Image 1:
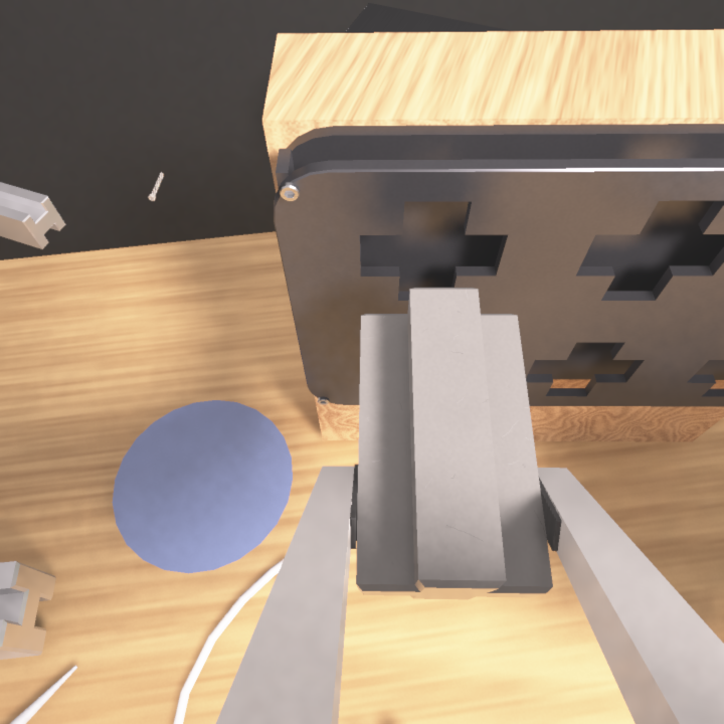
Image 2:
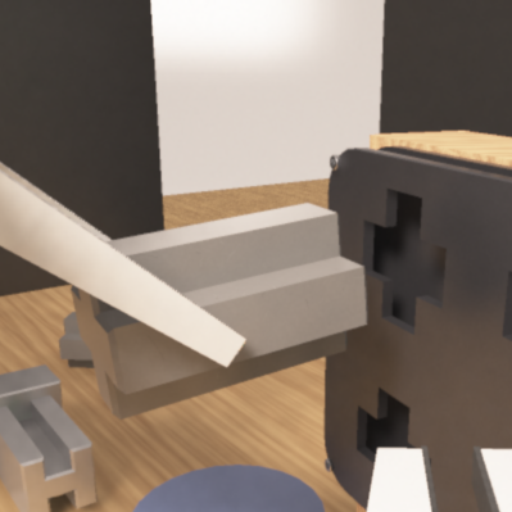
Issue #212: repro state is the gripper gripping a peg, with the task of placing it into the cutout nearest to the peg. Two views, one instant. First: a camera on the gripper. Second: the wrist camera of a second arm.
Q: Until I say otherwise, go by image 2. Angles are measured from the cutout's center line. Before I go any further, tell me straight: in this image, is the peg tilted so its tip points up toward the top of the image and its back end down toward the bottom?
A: Yes

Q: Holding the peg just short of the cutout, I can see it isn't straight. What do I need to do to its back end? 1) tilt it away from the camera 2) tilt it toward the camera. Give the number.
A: 2

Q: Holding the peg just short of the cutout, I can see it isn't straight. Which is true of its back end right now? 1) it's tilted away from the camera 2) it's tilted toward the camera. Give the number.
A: 1

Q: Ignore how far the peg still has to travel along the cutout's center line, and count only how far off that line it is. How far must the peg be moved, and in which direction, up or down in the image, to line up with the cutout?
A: 1 mm up

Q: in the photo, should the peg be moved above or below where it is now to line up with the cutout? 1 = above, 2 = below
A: 1

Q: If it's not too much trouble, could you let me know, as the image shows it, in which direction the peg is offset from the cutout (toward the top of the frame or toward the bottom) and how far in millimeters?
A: Toward the bottom of the frame, 1 mm
